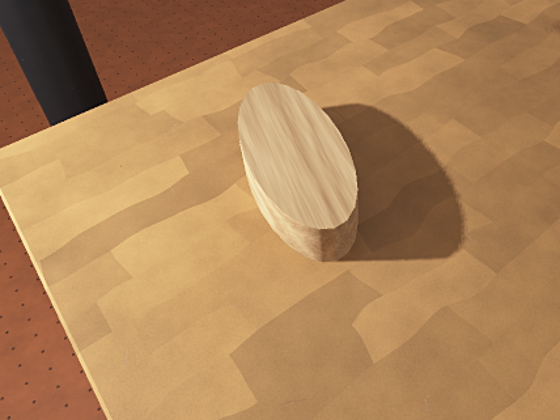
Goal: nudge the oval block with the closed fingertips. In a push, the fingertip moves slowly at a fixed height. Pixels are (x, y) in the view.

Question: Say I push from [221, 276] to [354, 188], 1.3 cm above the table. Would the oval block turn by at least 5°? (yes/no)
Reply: yes

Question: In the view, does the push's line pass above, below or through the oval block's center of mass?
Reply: Below it

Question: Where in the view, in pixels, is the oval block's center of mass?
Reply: [295, 162]

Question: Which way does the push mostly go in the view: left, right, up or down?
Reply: right
